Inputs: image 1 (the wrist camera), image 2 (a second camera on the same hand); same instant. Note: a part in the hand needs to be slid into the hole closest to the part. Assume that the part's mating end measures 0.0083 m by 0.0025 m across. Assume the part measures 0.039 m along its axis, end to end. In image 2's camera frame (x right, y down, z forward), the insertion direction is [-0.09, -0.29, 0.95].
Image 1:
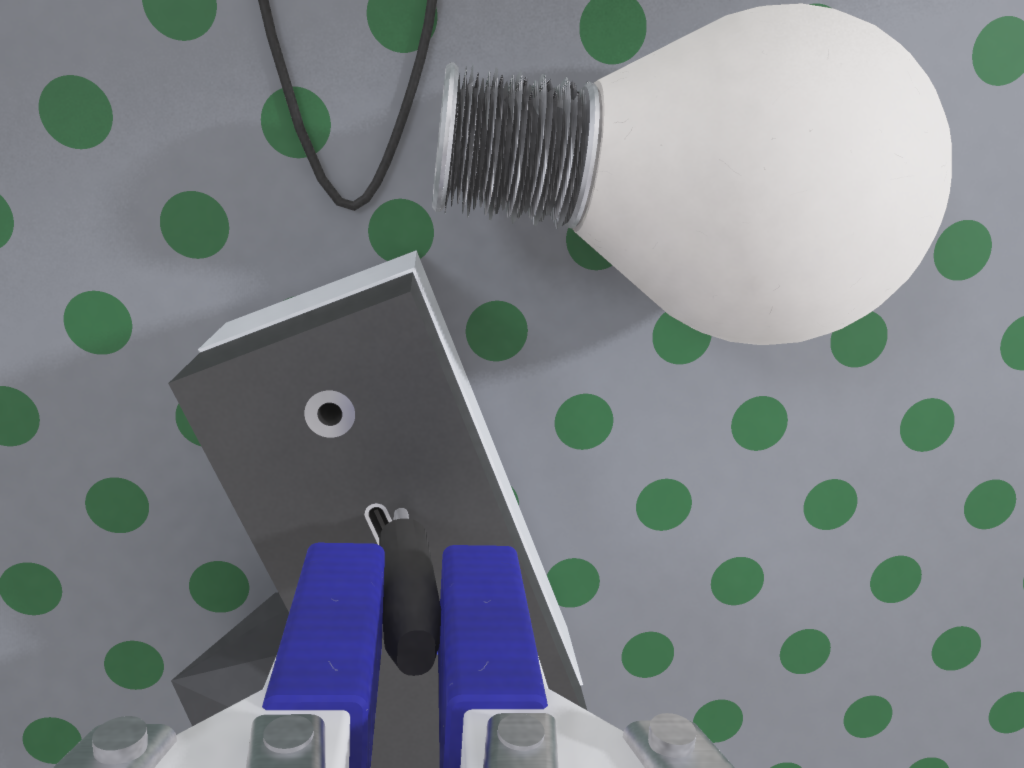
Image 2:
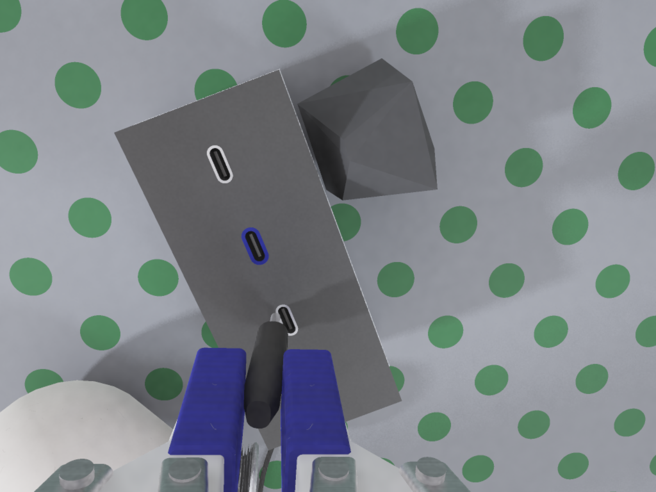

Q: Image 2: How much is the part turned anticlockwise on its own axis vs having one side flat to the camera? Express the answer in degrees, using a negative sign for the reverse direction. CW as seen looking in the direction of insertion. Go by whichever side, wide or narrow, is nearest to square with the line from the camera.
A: 7
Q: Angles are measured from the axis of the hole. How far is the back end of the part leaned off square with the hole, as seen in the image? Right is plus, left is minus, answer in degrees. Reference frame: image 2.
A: -5°
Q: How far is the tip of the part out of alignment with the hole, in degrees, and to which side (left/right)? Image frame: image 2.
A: 5 degrees, right
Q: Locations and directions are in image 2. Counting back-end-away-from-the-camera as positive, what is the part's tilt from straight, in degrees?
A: 2 degrees
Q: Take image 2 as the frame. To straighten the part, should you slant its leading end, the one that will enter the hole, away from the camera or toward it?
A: away
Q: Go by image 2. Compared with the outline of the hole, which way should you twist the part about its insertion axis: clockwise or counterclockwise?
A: Twist it counterclockwise.
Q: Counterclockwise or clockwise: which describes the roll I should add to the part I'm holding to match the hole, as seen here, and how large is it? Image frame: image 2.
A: Counterclockwise, 24°.
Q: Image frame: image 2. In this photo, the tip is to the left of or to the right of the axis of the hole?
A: left
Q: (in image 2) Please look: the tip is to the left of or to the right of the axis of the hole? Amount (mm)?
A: 3 mm left
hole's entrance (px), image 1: (382, 527)
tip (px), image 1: (400, 529)
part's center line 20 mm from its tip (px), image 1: (407, 584)
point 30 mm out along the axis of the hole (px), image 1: (371, 623)
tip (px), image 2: (275, 326)
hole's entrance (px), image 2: (286, 320)
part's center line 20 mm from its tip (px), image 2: (267, 365)
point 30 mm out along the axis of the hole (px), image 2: (289, 377)
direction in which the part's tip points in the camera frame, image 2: [-0.01, -0.33, 0.94]
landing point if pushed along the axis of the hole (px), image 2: (275, 322)
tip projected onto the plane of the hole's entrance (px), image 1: (400, 523)
